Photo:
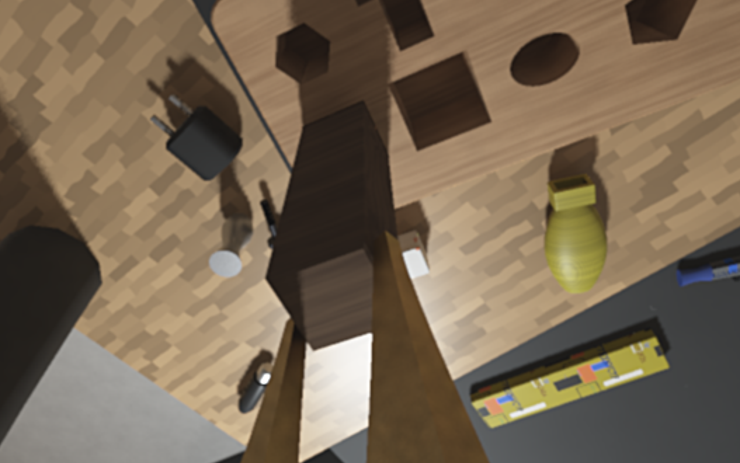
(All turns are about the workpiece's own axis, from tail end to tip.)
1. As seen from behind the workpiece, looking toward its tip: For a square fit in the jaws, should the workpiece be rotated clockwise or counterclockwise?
counterclockwise

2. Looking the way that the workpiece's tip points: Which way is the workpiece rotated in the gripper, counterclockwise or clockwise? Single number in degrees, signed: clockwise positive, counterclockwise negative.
+25
